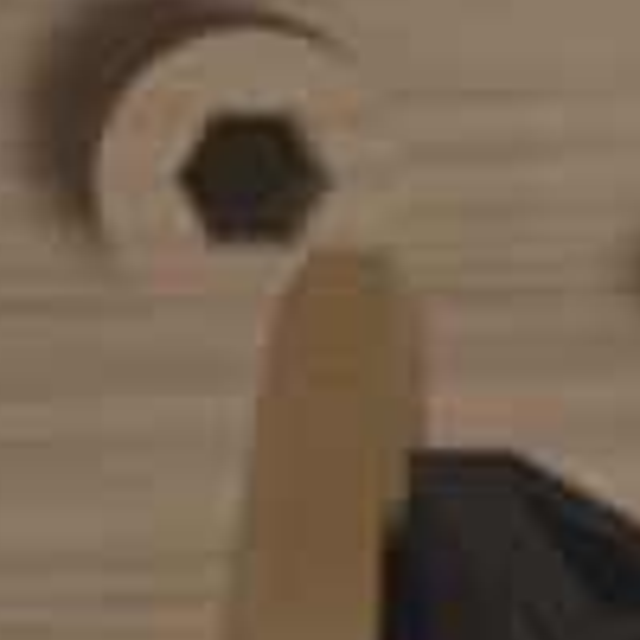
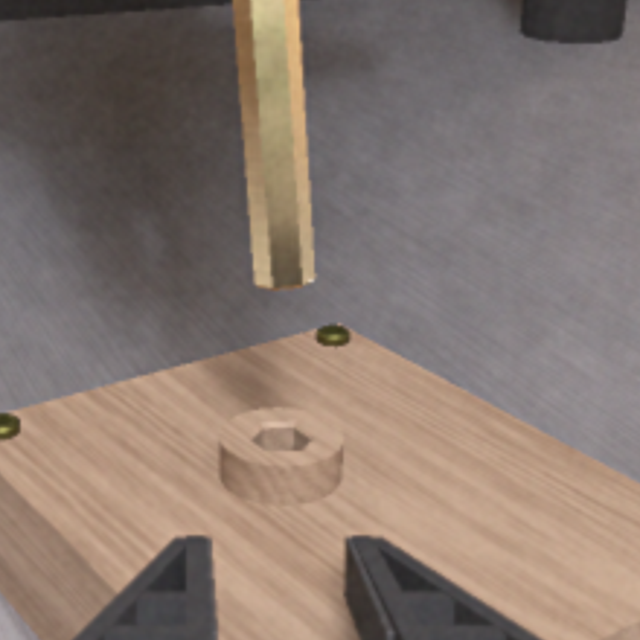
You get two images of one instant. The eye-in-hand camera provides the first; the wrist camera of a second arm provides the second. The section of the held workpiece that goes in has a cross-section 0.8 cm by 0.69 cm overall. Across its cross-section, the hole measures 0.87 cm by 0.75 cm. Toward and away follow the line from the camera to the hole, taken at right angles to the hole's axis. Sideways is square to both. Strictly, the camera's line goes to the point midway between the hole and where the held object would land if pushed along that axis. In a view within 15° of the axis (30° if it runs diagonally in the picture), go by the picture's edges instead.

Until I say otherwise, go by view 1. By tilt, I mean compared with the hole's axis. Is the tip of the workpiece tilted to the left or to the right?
The tip is tilted to the right.
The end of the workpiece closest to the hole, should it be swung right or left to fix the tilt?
It should be swung left.
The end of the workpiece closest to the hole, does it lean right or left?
It leans right.
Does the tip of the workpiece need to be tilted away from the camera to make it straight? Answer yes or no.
no
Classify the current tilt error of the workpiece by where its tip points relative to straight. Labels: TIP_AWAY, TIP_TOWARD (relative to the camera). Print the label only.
TIP_AWAY
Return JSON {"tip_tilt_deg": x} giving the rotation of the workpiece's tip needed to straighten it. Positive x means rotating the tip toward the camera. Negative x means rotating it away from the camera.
{"tip_tilt_deg": 6.0}
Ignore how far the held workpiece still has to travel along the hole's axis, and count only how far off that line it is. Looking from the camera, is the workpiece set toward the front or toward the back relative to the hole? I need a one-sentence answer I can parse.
It is set toward the back.
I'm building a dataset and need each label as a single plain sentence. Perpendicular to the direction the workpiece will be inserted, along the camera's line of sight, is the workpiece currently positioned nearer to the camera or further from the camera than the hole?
It is positioned further from the camera.
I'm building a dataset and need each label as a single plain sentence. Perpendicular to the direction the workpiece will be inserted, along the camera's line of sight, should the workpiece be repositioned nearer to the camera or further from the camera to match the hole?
It should be repositioned nearer to the camera.
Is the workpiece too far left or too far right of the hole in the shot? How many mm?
Right, 1.0 mm
